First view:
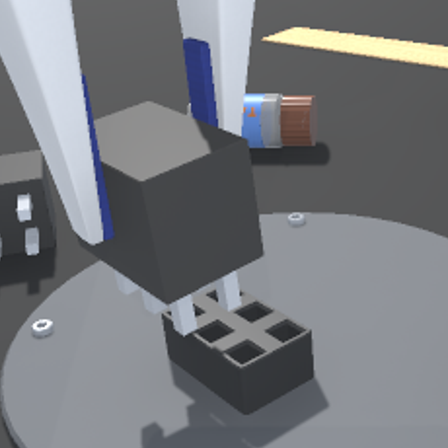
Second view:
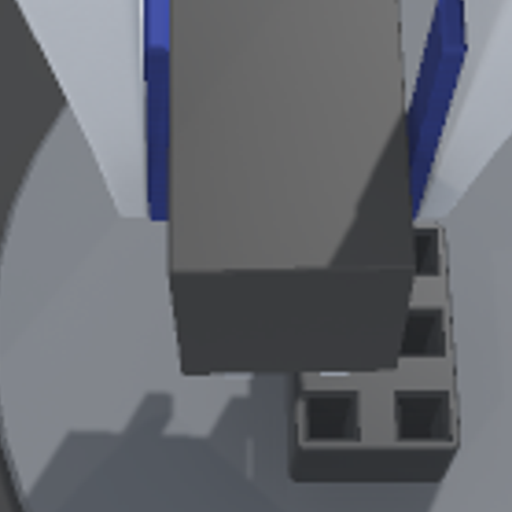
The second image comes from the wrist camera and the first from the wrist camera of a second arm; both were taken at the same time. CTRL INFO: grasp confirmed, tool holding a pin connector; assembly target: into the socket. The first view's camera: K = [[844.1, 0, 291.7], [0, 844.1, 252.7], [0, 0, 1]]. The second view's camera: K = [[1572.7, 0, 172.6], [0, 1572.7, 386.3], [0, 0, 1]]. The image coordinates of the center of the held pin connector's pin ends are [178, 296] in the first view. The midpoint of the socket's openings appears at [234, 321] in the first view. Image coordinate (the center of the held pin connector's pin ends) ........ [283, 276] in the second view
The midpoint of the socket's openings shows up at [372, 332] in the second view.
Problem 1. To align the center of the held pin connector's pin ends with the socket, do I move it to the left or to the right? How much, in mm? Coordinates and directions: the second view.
12.9 mm right
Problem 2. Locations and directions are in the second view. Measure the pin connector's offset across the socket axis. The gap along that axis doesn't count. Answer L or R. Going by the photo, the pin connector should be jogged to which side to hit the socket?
R
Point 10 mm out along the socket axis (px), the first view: [230, 285]
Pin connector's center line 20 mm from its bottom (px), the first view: [162, 220]
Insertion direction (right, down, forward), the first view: [0.06, 0.88, 0.47]
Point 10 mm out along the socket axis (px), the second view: [381, 300]
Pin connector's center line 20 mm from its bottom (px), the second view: [285, 201]
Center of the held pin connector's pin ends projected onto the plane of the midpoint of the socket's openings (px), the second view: [278, 313]
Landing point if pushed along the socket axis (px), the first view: [184, 337]
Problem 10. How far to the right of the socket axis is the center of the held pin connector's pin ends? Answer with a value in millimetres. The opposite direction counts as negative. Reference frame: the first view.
-12.2
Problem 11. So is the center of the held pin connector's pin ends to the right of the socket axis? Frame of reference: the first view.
No
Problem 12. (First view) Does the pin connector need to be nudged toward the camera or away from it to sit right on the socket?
Away from it
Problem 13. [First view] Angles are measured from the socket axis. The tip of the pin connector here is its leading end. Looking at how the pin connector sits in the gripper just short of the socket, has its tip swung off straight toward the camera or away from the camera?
Its tip has swung 2° away from the camera.
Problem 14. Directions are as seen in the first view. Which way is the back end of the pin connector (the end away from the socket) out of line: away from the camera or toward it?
Toward it
